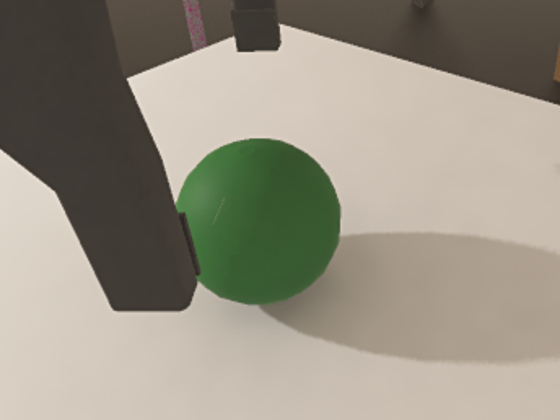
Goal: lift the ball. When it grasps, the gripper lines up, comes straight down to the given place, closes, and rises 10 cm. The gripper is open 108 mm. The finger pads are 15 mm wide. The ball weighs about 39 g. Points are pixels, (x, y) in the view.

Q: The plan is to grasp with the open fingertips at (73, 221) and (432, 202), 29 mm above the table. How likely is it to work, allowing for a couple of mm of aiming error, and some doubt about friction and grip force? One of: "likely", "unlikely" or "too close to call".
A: likely
